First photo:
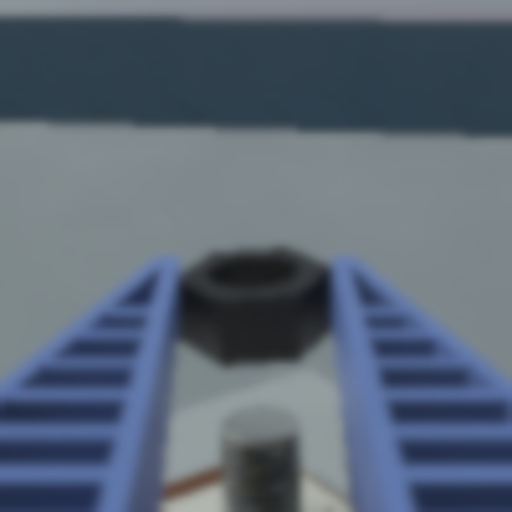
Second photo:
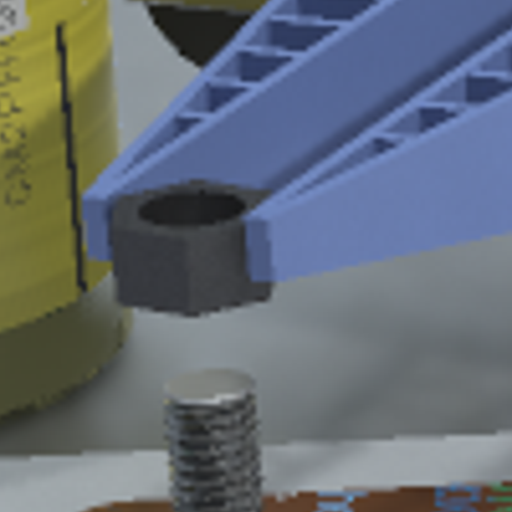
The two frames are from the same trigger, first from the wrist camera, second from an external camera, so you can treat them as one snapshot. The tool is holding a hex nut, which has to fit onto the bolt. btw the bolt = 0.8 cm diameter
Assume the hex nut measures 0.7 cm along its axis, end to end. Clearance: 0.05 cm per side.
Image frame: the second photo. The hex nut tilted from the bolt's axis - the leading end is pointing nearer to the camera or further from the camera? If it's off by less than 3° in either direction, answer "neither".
neither
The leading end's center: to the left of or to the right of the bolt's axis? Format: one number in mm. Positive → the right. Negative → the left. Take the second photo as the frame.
-0.4
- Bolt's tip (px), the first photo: (260, 422)
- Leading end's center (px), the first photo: (257, 338)
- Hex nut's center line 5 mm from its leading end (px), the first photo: (254, 289)
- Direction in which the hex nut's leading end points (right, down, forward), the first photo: [0.06, 0.96, 0.28]
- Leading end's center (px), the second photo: (196, 287)
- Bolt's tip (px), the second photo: (208, 383)
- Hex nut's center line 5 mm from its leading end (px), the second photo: (192, 229)
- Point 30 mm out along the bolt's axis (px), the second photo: (181, 32)
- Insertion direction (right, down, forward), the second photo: [0.07, 0.89, 0.45]
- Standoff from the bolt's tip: 8.6 mm
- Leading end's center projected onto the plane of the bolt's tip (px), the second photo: (204, 386)
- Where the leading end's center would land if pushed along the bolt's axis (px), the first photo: (260, 419)
